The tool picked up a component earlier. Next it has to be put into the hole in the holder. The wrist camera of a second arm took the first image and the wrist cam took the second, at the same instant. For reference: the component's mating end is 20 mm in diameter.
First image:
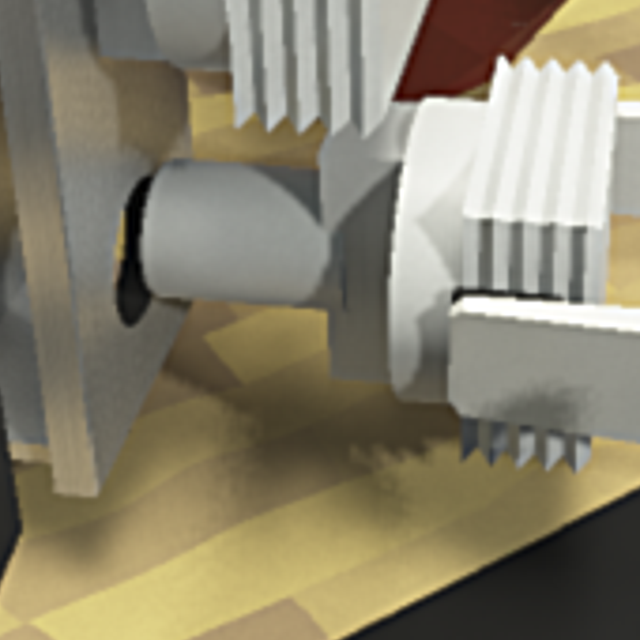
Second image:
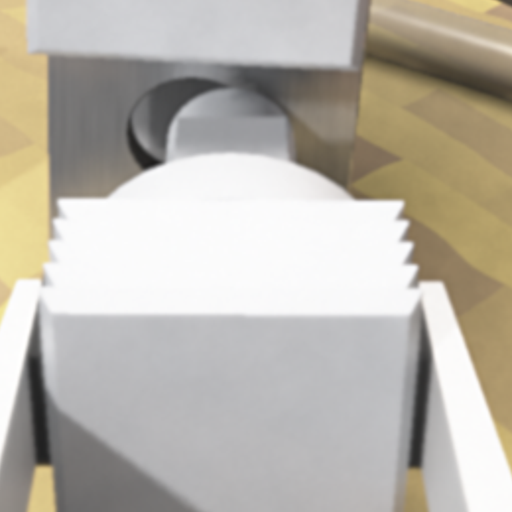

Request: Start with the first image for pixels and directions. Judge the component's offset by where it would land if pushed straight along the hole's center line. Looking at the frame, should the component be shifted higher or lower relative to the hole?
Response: Lower

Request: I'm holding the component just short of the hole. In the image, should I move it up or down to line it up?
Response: down

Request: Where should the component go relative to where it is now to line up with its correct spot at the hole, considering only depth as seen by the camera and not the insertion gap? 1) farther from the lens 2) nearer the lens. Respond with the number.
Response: 2

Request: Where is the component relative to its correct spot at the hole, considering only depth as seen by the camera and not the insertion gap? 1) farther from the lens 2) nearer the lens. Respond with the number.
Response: 1
